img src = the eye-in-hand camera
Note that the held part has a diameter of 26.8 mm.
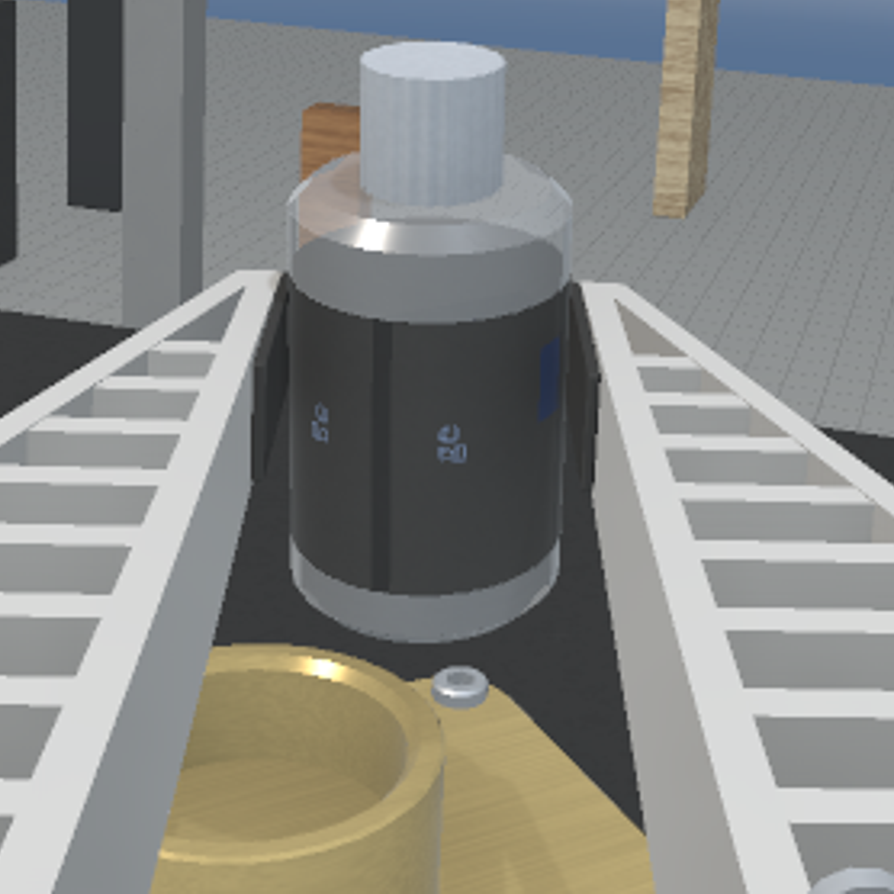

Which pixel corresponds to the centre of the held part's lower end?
(426, 578)

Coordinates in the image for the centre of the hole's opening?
(248, 739)

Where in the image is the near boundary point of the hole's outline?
(236, 834)

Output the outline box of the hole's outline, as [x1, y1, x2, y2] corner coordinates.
[83, 659, 408, 834]

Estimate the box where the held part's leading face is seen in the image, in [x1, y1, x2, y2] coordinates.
[312, 521, 537, 642]

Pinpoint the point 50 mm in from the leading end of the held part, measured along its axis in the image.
(432, 106)

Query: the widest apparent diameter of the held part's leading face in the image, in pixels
225 px

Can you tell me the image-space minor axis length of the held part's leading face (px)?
121 px

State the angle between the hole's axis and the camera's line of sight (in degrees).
58.9°

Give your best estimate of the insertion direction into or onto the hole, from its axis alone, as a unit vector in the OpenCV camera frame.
[-0.06, 0.98, 0.21]

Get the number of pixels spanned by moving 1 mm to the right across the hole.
10.6

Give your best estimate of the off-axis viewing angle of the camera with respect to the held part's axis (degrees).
58.4°

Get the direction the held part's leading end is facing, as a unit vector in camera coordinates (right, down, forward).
[-0.04, 0.95, 0.30]

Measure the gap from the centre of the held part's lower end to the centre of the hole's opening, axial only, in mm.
11 mm

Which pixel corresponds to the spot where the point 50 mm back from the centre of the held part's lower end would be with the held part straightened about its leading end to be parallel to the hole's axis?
(447, 95)

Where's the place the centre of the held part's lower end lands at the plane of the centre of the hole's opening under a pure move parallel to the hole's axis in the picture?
(421, 680)

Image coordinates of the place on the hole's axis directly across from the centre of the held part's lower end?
(250, 631)

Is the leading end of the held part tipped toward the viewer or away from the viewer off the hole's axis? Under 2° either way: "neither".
Away

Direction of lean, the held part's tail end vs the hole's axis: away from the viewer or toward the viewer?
Toward

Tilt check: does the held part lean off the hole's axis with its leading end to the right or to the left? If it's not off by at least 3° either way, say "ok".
ok

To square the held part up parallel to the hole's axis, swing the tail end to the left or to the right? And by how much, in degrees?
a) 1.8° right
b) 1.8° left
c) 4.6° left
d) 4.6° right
a

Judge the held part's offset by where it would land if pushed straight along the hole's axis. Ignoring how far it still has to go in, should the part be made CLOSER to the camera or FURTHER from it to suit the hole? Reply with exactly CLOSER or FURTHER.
CLOSER

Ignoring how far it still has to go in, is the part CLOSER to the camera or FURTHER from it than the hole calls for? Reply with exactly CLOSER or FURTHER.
FURTHER

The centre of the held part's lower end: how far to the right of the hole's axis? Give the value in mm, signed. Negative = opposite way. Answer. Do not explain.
17

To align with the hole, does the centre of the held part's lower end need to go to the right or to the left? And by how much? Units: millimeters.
Left, 17 mm
